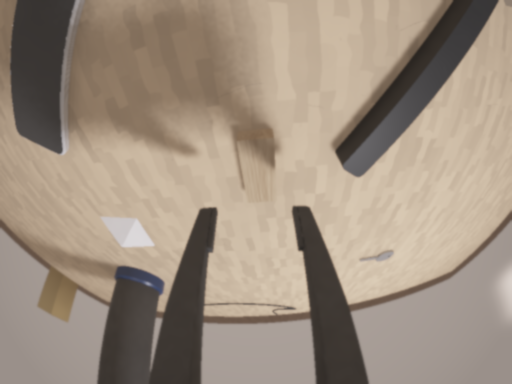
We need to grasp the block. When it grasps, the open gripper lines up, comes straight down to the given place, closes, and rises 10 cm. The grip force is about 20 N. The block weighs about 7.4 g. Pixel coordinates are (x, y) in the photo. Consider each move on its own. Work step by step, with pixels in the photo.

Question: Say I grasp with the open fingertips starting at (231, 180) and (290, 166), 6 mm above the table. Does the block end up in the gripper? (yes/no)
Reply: Way in: clear.
The fingers overlap it by 6 mm from their tips.
Width at the pads: 21 mm
Once gripped, the pads press on it about 10° from head-on.
Weight: about 7.4 g
Center of mass: (258, 168), 4 mm horizontally from the middle of where it's gripped
The pads can hold that.
Answer: yes

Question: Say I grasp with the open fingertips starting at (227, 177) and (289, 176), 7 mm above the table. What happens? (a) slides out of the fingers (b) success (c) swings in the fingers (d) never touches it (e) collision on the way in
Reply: Way in: clear.
The fingers overlap it by 5 mm from their tips.
Width at the pads: 20 mm
Once gripped, the pads press on it head-on.
Weight: about 7.4 g
Center of mass: (258, 168), 6 mm horizontally from the middle of where it's gripped
The pads can hold that.
Answer: b

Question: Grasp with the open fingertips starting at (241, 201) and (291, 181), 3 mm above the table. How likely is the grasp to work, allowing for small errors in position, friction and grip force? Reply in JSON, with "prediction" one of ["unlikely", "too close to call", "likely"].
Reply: Way in: clear.
The fingers overlap it by 8 mm from their tips.
They meet a corner or a slope.
That's too steep for friction to hold.
Answer: {"prediction": "unlikely"}

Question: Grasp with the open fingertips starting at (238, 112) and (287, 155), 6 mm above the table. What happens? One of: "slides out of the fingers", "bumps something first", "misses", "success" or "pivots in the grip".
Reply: Way in: clear.
The fingers overlap it by 5 mm from their tips.
They meet a corner or a slope.
That's too steep for friction to hold.
Answer: slides out of the fingers

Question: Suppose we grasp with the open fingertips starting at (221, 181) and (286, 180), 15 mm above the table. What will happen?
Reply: Way in: clear.
Between the pads: nothing. They close 3 mm short of it.
Answer: The fingers miss it, and close on air.

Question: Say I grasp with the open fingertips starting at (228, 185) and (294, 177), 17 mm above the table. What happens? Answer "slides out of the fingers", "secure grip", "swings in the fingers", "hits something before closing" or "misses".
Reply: Way in: clear.
Between the pads: nothing. They close 6 mm short of it.
Answer: misses
